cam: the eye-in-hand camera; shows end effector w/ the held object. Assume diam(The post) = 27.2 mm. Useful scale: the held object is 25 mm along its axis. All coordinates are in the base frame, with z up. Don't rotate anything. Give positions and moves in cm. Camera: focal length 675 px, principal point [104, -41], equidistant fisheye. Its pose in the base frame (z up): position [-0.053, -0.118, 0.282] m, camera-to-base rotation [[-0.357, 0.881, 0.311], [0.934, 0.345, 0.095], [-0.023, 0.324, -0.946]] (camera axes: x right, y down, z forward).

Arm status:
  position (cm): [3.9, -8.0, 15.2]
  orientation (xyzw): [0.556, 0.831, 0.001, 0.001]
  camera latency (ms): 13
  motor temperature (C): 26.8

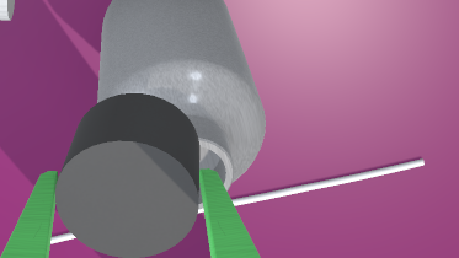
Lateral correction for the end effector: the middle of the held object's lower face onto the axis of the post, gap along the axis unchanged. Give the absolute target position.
[4.9, -6.0, 15.2]
